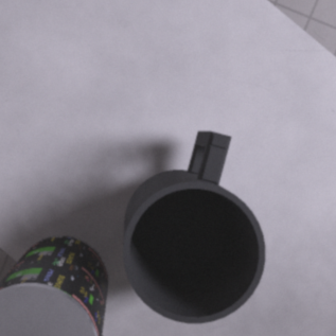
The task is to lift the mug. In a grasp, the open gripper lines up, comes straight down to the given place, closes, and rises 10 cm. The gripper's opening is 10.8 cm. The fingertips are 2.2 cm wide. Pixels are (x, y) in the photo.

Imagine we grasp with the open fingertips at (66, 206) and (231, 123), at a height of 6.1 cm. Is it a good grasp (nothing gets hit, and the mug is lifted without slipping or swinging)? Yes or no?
Yes
